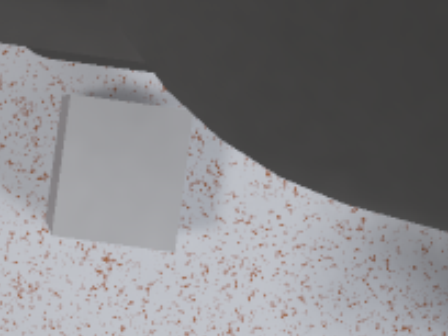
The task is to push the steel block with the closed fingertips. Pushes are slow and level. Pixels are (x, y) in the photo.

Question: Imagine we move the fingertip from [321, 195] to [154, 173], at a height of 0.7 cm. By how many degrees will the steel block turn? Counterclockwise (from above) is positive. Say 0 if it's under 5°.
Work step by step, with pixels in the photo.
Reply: In the photo, it goes mostly left.
The center of mass is at [114, 169].
The push's line passes through the center of mass.
Pushing left, through the center of mass, slides it with almost no turn.
Answer: 0
